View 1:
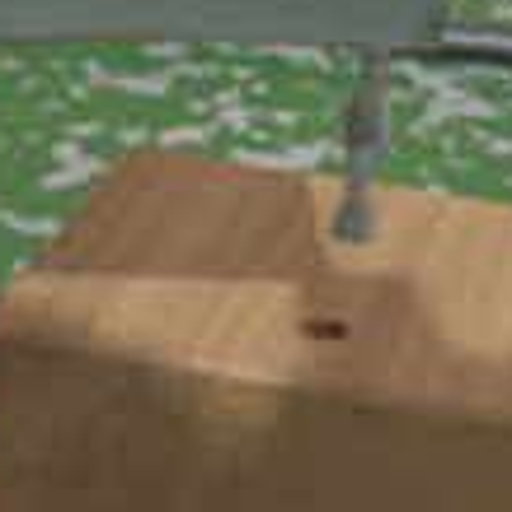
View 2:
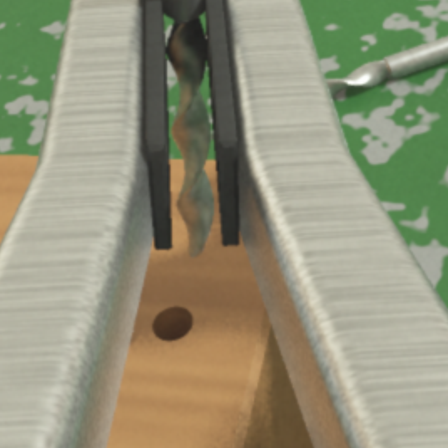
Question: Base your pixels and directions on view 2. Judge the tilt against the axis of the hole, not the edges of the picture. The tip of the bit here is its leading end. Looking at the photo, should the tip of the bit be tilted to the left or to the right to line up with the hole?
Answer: To the right.
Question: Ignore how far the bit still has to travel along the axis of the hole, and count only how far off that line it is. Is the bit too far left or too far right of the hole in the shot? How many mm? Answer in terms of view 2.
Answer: Right, 5.5 mm
